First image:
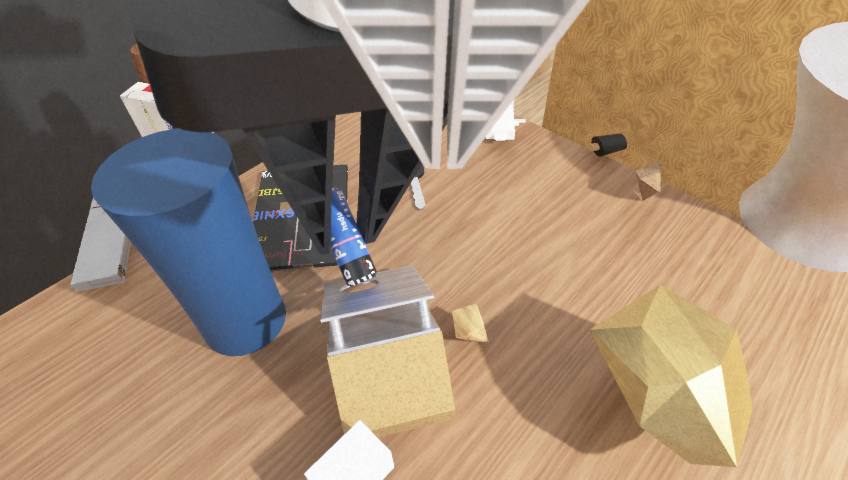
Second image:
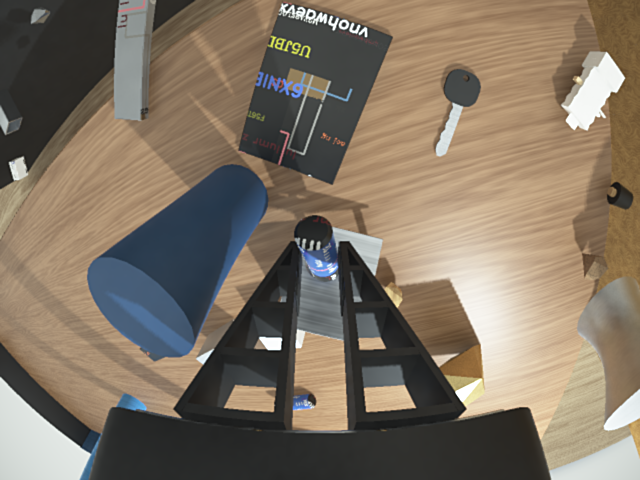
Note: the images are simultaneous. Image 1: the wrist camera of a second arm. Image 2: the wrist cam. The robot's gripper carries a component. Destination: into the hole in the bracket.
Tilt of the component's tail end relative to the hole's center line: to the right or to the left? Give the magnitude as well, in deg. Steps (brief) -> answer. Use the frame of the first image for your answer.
Tip at (363, 281)
30 mm back along its center line: (341, 231)
If it were straight, that would be at (352, 228)
The difference has a component of 11.5 px to the left
At about 1.87 px/mm, that's 11.5 / 1.87 = 6.1 mm
Its tail end leans asin(6.1 / 30) = 12° that way, so its tip points to the right
Answer: left, 12°
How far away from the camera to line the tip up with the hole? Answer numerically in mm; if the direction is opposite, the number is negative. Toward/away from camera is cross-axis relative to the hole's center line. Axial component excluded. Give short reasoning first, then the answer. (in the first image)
Tip at (363, 281), hole at (358, 285)
Gap along the axis ≈ 2.6 mm
Pushed straight in, it lands at (364, 286)
Its miss has a component of 1.5 px nearer to the camera
Scale that way ≈ 0.46 px/mm
Offset = 1.5 / 0.46 = 3.3 mm
Answer: 3.3
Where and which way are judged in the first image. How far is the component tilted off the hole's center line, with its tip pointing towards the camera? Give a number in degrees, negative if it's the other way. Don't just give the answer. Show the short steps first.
If it were straight, the component would be seen about 76° from end-on
It's seen about 92° from end-on
Its tail end leans 92 - 76 = 16° further from the camera, so its tip points nearer to the camera
Answer: 16
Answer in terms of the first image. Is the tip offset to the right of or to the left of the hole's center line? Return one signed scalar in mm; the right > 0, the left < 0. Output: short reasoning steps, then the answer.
Tip at (363, 281), hole at (358, 285)
Gap along the axis ≈ 2.6 mm
Pushed straight in, it lands at (364, 286)
Its miss has a component of 5.3 px to the right
Scale that way ≈ 1.84 px/mm
Offset = 5.3 / 1.84 = 2.9 mm
Answer: 2.9
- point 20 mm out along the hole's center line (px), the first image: (351, 251)
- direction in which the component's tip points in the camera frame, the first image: [0.40, 0.91, -0.07]
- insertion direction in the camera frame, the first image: [0.17, 0.97, 0.19]
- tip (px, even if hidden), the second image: (326, 268)
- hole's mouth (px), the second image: (322, 262)
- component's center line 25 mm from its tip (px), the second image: (320, 253)
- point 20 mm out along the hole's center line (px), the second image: (323, 261)
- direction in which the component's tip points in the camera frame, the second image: [0.13, 0.41, 0.90]
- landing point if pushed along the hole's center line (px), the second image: (326, 268)
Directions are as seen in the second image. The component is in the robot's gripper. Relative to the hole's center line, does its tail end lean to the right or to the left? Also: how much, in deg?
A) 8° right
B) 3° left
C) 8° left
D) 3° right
C
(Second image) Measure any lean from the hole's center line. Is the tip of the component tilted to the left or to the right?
The tip is tilted to the right.
